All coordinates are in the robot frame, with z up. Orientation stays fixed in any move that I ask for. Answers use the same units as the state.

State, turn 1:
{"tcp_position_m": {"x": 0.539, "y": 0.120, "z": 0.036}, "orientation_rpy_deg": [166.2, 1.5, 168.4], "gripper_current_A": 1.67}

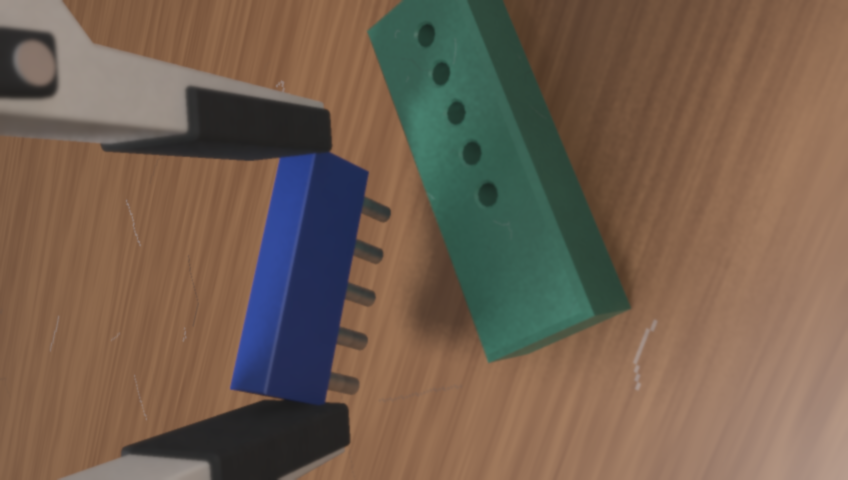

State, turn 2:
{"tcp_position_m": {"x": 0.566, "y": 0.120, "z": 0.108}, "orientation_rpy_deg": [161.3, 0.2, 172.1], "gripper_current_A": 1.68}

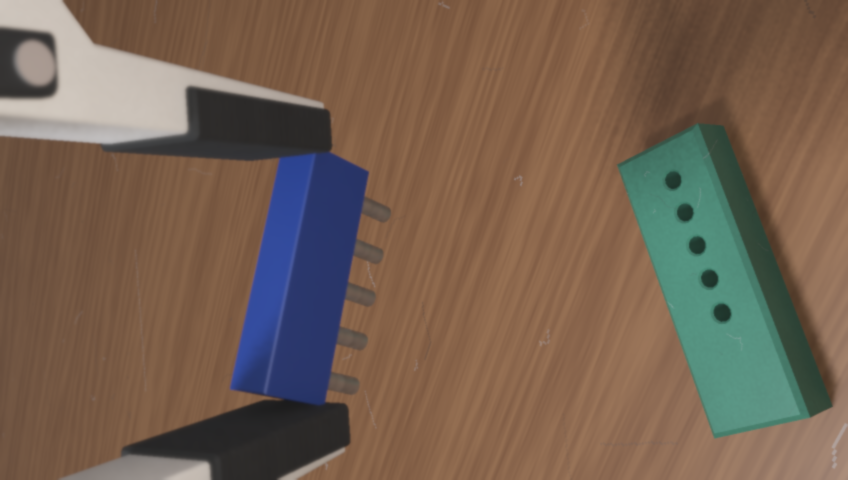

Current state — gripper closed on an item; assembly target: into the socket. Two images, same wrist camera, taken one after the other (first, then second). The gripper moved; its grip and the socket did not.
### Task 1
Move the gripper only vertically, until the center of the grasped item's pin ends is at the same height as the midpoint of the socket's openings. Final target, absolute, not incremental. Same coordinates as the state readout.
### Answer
{"x": 0.566, "y": 0.120, "z": 0.030}
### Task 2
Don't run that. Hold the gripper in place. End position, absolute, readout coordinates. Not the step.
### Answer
{"x": 0.566, "y": 0.120, "z": 0.108}
